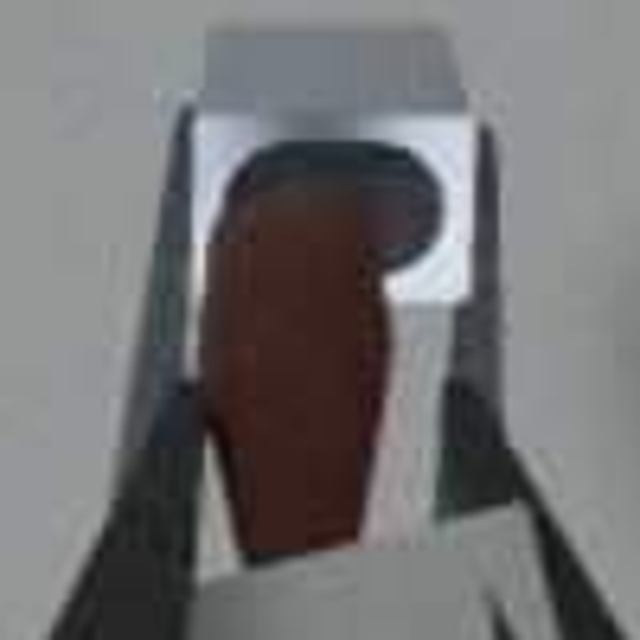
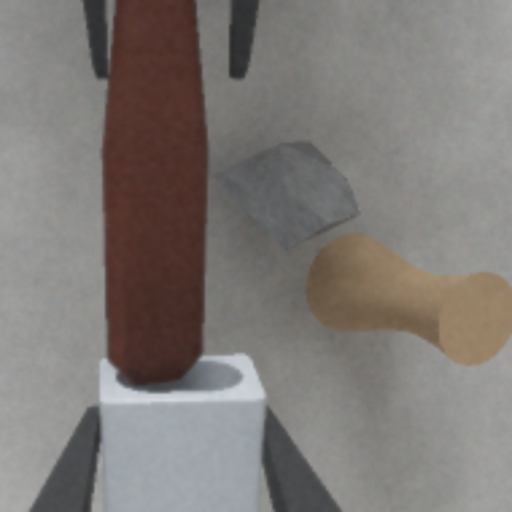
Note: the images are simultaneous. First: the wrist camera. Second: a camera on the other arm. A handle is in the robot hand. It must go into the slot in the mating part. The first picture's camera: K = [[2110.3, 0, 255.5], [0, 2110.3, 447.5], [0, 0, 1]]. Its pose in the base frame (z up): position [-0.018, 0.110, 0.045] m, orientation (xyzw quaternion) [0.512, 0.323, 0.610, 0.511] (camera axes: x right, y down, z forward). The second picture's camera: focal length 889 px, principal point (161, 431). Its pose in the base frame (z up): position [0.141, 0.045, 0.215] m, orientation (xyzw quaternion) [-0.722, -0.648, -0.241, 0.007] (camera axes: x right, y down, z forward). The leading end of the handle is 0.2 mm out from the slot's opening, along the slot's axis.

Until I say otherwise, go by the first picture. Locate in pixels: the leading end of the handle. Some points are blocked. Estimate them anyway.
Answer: (291, 217)

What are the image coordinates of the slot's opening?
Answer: (333, 210)

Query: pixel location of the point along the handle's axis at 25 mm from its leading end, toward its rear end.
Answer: (293, 307)

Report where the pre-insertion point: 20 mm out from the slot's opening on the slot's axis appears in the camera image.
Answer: (339, 278)

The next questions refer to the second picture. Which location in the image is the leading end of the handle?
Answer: (155, 377)

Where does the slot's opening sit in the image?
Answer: (179, 376)

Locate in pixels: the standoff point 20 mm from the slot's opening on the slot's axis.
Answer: (180, 260)

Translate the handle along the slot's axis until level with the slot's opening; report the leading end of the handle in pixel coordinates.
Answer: (155, 378)

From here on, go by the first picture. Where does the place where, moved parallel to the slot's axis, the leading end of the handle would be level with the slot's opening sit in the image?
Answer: (291, 216)

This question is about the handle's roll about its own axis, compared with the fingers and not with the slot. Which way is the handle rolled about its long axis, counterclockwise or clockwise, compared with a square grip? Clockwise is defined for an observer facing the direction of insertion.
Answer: Counterclockwise

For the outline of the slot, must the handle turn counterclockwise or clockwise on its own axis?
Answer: Clockwise

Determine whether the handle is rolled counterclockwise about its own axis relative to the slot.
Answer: Yes

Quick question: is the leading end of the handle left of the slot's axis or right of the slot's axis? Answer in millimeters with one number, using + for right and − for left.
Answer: -4.1

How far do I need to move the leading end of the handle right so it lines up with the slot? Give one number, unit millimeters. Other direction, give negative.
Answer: 4.1

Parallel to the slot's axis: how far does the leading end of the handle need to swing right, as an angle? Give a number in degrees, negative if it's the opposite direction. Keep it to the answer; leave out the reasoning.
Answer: 0

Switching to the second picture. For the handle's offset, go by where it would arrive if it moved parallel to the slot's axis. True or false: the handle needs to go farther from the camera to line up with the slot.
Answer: True

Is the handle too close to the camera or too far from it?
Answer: Too close

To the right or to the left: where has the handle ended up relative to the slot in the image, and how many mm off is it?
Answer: To the left, 4.0 mm

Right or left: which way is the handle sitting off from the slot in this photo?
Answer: left
